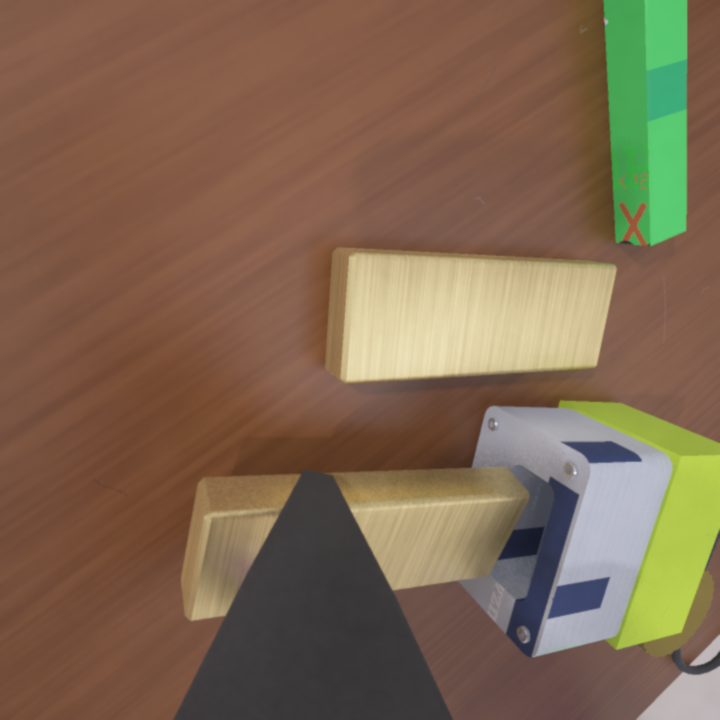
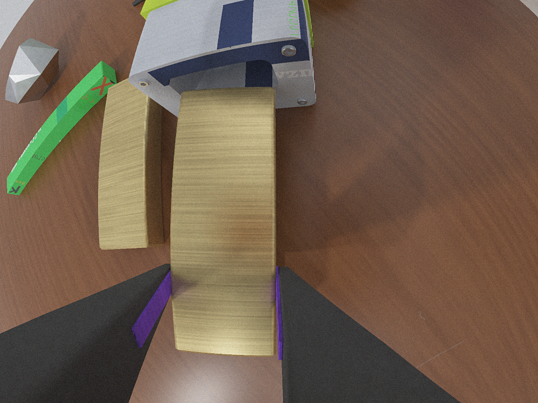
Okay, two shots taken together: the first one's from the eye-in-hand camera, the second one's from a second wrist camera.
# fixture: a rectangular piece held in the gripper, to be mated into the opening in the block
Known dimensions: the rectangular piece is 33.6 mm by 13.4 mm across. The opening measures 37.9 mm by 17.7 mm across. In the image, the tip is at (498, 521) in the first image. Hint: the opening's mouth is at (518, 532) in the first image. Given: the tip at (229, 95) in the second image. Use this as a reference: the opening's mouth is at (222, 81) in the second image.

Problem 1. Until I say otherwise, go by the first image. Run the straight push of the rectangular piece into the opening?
No. Twist the rectangular piece 13° counterclockwise, as seen from its rear end. Shift the rectangular piece 3.5 mm toward the bottom of the picture and 5.4 mm to the near side. Then slide it straight in.
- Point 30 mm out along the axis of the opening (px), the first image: (434, 541)
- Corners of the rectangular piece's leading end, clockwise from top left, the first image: (507, 469), (530, 495), (489, 572), (470, 544)
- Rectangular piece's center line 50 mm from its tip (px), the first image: (350, 535)
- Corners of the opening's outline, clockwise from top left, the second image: (163, 80), (269, 58), (280, 86), (187, 101)
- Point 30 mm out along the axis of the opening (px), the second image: (216, 163)
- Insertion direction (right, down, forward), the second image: [0.00, -0.99, 0.11]
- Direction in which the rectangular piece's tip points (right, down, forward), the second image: [0.00, -0.99, 0.11]
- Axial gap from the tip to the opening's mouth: 2.2 mm
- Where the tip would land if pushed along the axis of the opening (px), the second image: (229, 90)
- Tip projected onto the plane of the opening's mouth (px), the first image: (504, 521)
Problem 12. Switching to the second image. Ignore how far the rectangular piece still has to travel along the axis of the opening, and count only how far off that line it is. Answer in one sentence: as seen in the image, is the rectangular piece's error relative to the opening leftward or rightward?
Its error is rightward.
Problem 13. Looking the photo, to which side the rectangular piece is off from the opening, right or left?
Right
